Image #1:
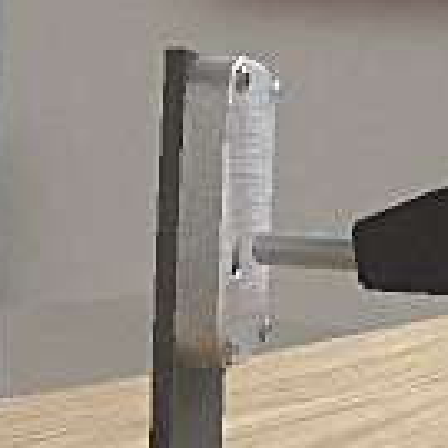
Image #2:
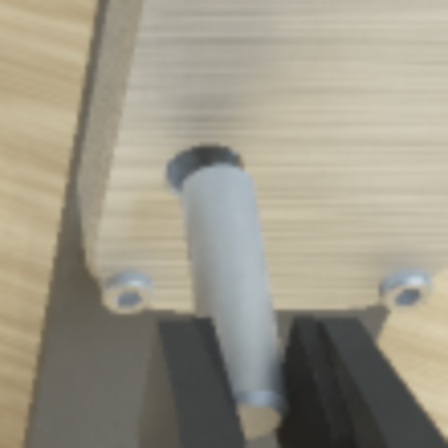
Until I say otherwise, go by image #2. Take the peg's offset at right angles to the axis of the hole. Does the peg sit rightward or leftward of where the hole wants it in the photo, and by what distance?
Rightward, 1 mm
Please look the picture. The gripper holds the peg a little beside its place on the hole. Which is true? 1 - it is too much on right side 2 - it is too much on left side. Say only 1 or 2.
1
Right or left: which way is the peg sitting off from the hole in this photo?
right
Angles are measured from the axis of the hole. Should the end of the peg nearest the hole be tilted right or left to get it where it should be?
left
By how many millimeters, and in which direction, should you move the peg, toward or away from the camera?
3 mm away from the camera
